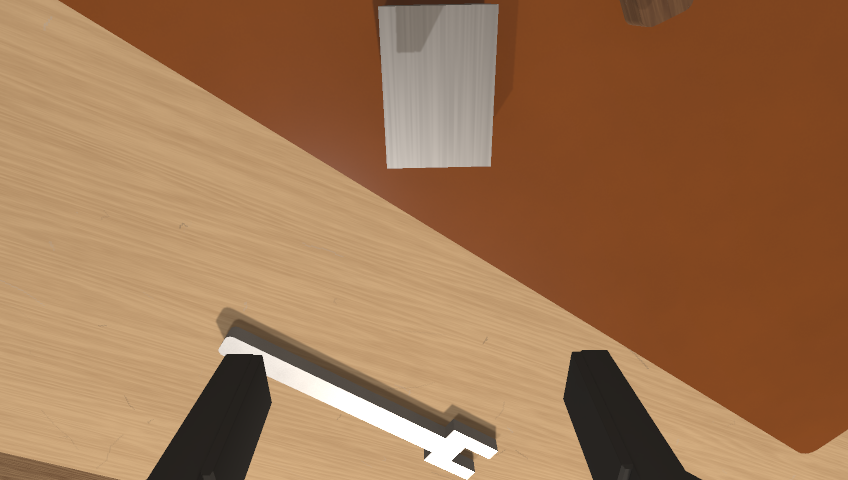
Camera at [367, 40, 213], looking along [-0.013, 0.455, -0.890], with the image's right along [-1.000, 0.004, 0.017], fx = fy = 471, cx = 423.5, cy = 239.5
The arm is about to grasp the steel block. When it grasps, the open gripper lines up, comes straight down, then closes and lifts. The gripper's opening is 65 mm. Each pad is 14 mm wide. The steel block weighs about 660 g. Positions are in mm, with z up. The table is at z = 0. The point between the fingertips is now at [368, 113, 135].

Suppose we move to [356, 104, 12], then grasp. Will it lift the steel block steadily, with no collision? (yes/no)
no

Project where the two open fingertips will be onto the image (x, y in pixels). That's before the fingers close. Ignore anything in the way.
[369, 162] and [515, 162]

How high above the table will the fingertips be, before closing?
12 mm

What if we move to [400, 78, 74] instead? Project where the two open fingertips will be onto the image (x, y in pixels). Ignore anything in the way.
[197, 145] and [414, 144]

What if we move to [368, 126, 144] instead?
[266, 453] and [569, 449]
